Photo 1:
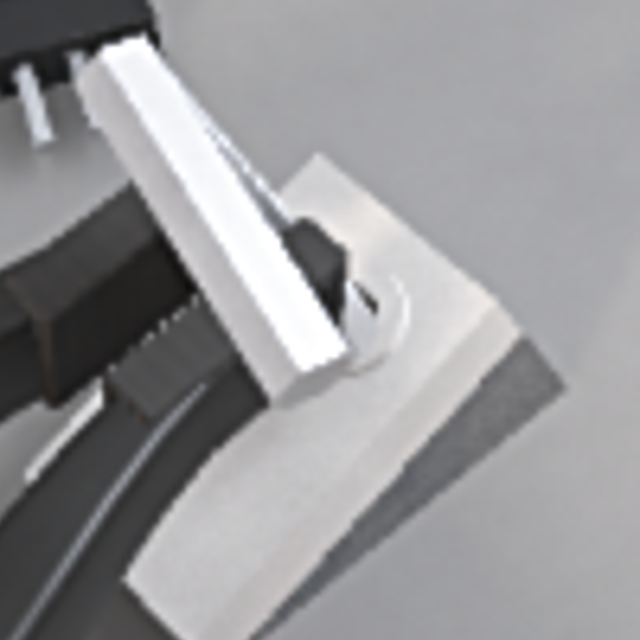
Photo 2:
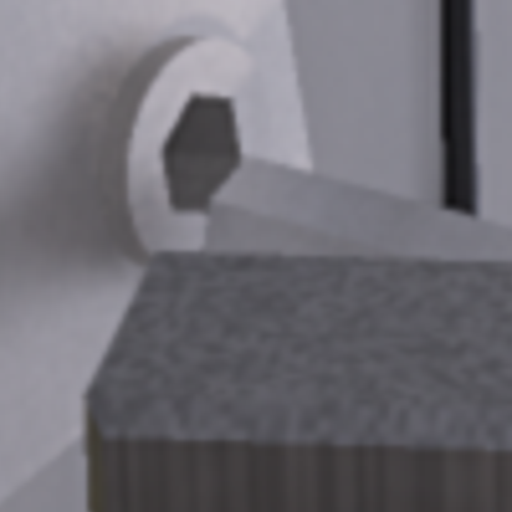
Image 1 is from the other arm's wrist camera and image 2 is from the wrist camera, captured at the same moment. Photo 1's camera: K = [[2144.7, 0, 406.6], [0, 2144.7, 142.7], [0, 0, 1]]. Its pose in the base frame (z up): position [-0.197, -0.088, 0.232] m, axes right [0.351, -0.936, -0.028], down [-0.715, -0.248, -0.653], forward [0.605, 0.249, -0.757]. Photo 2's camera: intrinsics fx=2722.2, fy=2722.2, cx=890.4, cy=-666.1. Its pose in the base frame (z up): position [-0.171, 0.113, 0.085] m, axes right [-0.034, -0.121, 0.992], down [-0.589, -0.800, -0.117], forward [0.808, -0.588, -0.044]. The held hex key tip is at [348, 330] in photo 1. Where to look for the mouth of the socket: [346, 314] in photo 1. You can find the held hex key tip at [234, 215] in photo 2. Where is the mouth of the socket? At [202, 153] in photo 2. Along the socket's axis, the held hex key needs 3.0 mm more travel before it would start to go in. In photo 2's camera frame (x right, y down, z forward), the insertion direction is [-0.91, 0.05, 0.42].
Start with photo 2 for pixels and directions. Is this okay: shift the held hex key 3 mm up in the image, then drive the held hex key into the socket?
No. Tilt the held hex key's rear end 8 degrees up in the image and 5 degrees closer to the camera, pivoting on its leading end. Turn it 14 degrees counterclockwise, as seen from its rear end. Then make that move, and push it straight in.
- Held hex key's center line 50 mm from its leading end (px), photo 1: [234, 208]
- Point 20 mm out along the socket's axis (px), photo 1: [286, 253]
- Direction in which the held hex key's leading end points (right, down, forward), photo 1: [0.19, 0.31, 0.93]
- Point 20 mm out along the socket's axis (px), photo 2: [471, 180]
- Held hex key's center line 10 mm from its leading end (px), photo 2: [370, 255]
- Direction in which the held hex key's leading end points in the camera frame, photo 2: [-0.92, -0.11, 0.38]
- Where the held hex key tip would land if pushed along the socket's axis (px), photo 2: [196, 211]
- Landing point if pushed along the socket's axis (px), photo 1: [356, 339]
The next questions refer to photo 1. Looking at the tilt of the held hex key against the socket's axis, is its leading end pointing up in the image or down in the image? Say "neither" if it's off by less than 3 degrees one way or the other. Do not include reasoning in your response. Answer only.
Up
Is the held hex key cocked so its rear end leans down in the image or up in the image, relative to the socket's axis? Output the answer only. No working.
Down
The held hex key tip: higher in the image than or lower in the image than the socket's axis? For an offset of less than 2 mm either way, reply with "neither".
Lower
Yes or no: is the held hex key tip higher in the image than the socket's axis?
No
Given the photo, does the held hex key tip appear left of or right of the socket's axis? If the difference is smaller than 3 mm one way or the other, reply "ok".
ok
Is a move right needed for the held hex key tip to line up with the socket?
No
